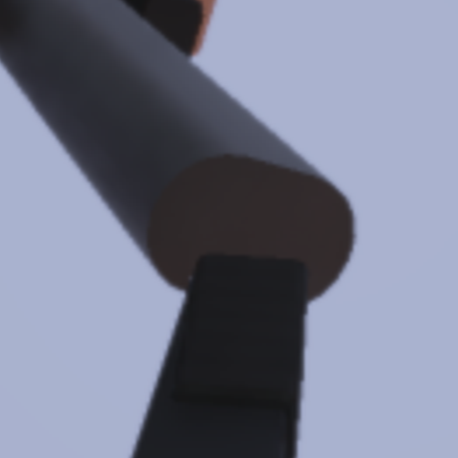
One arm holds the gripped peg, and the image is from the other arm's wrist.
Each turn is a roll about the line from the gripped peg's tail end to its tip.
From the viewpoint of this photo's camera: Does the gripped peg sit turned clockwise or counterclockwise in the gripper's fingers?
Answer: clockwise

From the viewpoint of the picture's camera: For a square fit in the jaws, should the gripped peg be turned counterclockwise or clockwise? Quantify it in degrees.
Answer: counterclockwise, 5.2 degrees
